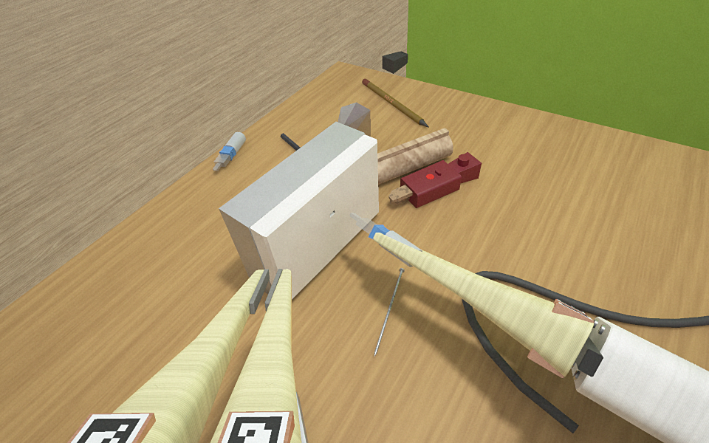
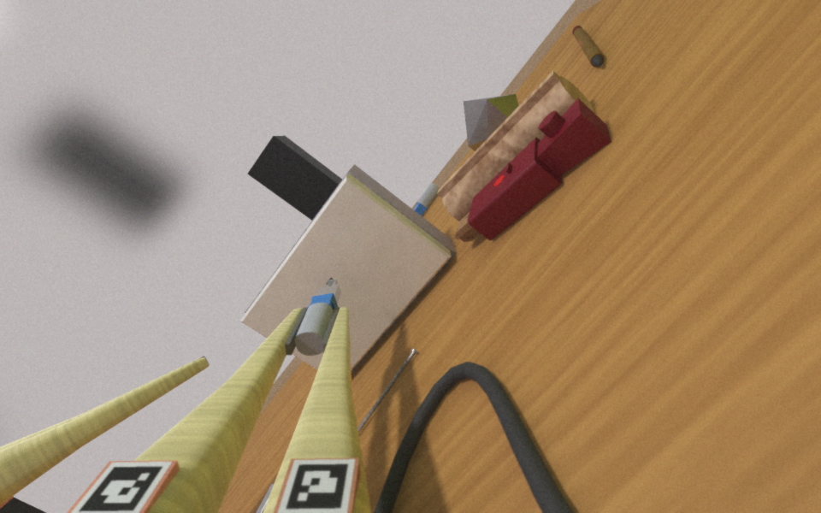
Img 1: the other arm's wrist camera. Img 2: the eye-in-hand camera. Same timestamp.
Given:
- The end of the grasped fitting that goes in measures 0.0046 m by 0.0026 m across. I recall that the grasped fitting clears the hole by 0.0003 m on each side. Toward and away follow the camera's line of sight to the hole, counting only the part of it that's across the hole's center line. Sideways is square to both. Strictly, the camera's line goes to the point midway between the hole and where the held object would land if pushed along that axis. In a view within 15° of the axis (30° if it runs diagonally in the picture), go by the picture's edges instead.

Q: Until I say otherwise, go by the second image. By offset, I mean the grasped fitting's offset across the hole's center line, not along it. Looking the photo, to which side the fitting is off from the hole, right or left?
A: Right
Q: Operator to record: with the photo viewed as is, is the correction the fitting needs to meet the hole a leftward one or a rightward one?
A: Leftward
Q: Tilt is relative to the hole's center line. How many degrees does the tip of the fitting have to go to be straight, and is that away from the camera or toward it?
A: 6°, away from the camera
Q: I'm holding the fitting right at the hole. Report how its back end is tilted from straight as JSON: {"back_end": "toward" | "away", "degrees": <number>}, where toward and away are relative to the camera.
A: {"back_end": "away", "degrees": 6}
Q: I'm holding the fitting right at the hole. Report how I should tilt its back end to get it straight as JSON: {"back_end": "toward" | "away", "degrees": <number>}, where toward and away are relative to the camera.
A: {"back_end": "toward", "degrees": 6}
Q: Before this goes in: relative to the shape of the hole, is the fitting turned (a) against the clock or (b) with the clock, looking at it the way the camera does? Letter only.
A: b
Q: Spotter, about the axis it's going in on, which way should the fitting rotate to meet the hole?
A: Counterclockwise
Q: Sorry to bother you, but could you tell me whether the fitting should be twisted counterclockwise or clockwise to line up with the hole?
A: Counterclockwise
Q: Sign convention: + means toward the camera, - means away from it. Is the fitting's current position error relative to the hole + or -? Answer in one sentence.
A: The error is +.
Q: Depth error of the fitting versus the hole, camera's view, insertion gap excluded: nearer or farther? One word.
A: nearer
